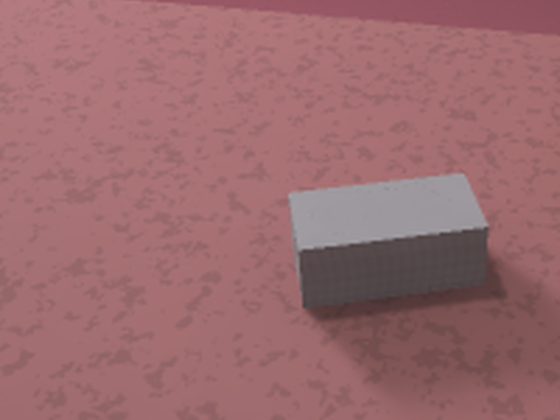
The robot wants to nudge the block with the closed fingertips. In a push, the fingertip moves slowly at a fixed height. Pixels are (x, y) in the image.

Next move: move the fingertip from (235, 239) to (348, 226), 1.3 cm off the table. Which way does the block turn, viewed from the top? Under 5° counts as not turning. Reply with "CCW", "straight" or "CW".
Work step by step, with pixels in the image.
In the image, it goes mostly right.
The center of mass is at (386, 238).
The push's line passes above the center of mass.
Pushing right, above the center of mass, turns it clockwise.
Answer: CW
